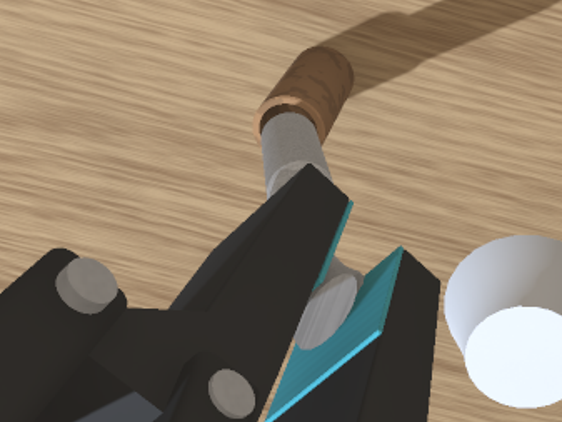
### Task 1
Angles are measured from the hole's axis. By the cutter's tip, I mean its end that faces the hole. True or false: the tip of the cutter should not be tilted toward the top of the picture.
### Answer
False

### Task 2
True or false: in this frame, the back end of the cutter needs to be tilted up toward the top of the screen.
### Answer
False

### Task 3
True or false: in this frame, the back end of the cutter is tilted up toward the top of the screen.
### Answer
True

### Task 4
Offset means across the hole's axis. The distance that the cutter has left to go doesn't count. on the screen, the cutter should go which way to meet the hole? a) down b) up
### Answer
b

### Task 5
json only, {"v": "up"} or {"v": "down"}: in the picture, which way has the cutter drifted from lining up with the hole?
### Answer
{"v": "down"}

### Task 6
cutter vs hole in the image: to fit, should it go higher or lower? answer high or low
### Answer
high

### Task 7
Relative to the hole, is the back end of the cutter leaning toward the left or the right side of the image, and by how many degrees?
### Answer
Toward the right side, 17 degrees
